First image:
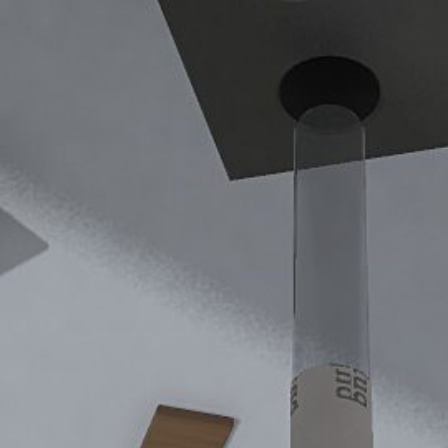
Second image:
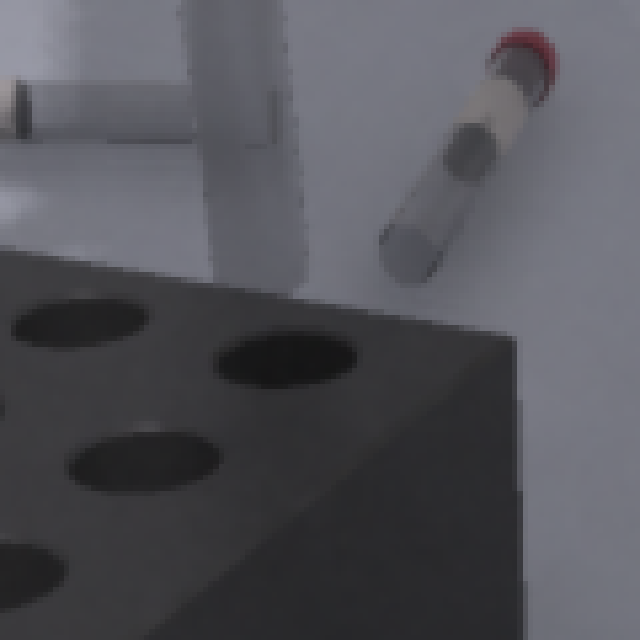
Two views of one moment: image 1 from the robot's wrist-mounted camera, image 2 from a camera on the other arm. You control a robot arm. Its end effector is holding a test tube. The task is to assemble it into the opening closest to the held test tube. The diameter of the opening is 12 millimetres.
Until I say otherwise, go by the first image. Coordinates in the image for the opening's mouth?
[329, 96]
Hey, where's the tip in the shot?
[329, 127]
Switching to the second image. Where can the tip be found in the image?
[263, 281]
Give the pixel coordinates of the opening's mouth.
[286, 357]
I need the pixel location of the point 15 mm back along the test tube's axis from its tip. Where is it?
[240, 88]
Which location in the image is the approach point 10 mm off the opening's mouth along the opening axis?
[275, 236]
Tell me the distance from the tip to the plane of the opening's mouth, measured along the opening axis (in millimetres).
7.0 mm
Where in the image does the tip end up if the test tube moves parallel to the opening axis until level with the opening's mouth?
[271, 365]
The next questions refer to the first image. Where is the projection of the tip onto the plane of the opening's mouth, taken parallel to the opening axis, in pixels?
[328, 84]
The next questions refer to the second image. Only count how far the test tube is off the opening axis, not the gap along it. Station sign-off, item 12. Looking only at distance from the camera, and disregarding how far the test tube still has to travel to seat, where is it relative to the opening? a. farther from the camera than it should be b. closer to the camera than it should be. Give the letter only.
b
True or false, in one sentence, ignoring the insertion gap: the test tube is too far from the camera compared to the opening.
False, it is not too far from the camera.
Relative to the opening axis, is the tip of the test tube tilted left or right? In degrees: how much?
right, 1°
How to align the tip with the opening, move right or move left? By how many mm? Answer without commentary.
right, 1.3 mm
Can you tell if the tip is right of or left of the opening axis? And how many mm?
left, 1.3 mm
